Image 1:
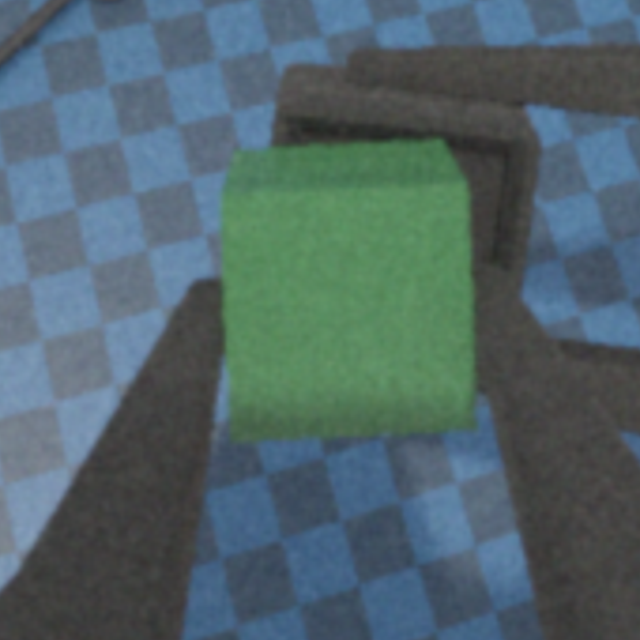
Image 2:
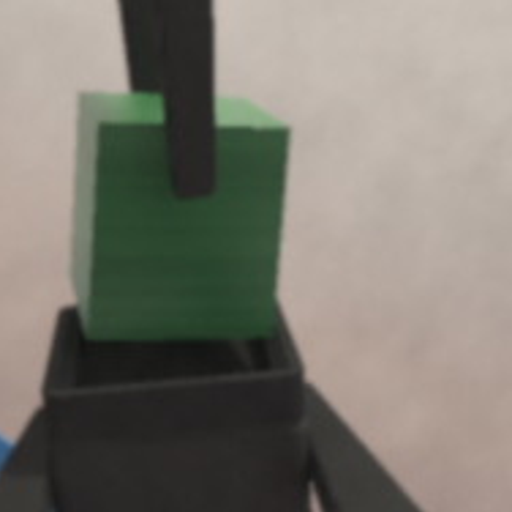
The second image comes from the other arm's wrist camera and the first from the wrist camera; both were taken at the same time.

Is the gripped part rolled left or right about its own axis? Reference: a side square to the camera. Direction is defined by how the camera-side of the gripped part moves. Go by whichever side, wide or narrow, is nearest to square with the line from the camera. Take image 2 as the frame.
Right

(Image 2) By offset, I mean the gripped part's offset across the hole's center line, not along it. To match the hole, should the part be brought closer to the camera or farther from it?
Closer

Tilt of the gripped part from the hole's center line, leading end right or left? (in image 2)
Left

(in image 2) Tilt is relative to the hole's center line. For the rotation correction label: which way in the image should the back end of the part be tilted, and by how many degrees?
Left, 8°

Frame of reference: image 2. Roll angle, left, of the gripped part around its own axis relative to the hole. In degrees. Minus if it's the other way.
-9

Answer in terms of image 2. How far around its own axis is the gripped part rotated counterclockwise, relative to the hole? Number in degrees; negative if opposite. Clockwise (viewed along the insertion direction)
+9
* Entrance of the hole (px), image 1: [393, 244]
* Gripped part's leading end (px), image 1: [342, 247]
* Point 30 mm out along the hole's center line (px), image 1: [402, 341]
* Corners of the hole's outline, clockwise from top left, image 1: [300, 131], [512, 154], [484, 354], [277, 332]
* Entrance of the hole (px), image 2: [169, 335]
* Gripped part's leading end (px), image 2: [164, 305]
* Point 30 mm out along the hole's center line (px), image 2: [153, 138]
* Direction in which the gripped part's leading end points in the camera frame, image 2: [-0.06, 0.98, 0.19]
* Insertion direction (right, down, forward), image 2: [0.08, 0.98, 0.19]
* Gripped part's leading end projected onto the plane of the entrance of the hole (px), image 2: [166, 320]
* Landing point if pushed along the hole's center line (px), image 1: [342, 241]
